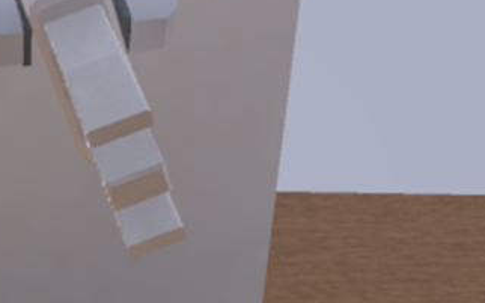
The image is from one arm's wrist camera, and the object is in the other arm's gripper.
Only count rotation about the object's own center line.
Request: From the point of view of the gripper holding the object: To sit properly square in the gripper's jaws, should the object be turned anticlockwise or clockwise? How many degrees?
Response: Anticlockwise, 17°
